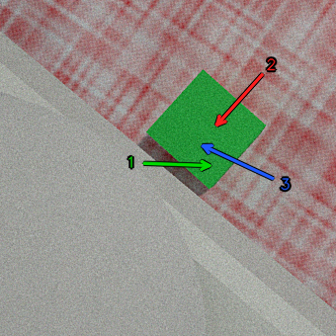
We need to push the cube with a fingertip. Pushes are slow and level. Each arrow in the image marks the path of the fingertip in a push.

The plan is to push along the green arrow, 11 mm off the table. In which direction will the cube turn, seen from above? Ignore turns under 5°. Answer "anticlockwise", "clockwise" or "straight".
anticlockwise
